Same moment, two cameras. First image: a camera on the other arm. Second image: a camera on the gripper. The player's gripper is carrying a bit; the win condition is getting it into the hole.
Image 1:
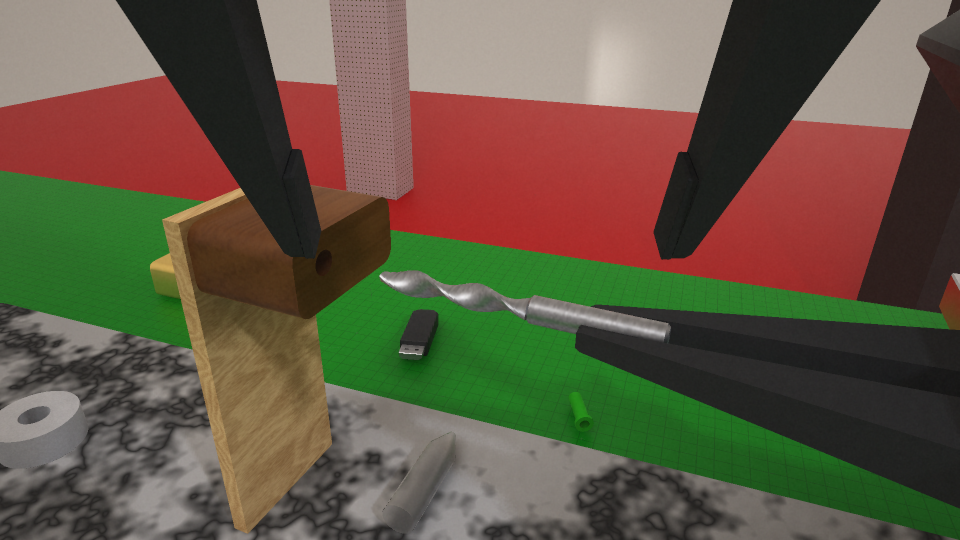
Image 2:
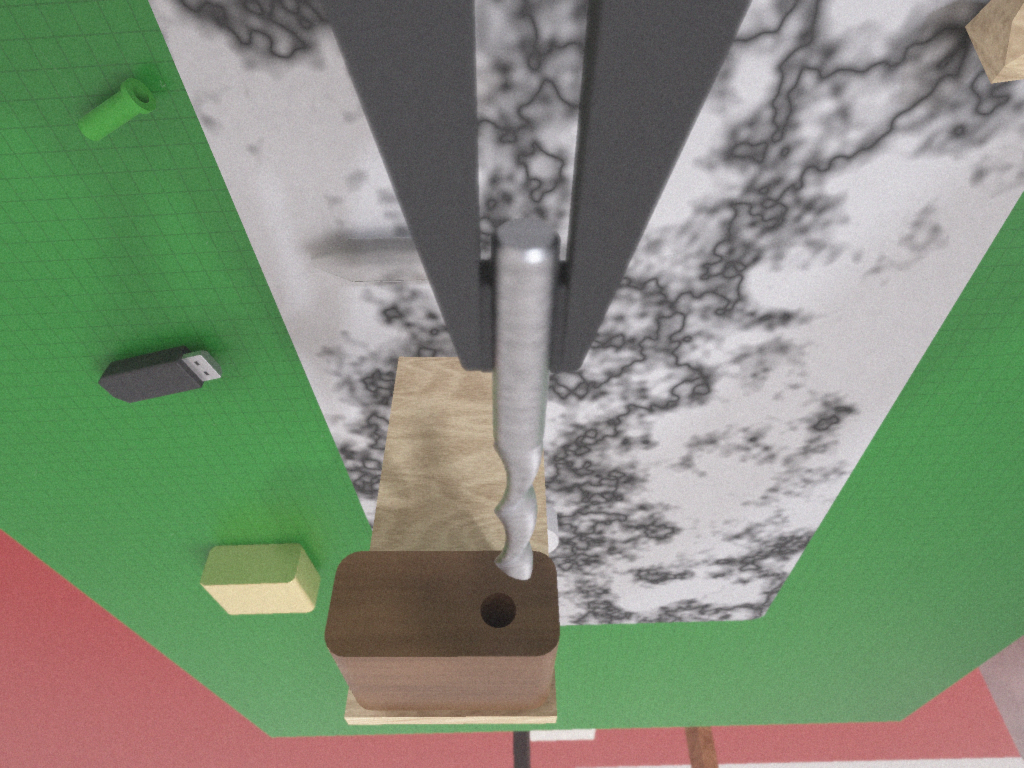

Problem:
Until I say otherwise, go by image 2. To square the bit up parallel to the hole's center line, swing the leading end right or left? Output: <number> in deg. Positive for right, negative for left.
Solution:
0.0
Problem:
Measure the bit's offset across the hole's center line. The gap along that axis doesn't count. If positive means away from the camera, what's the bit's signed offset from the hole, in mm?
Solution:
-2 mm
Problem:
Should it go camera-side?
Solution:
No.
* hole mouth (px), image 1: (323, 262)
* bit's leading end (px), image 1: (386, 277)
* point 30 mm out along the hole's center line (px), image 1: (405, 280)
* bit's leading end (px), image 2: (513, 568)
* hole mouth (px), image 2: (498, 610)
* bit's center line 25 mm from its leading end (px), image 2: (515, 505)
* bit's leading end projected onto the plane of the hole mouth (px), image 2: (511, 616)
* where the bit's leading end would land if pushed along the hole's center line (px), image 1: (317, 262)
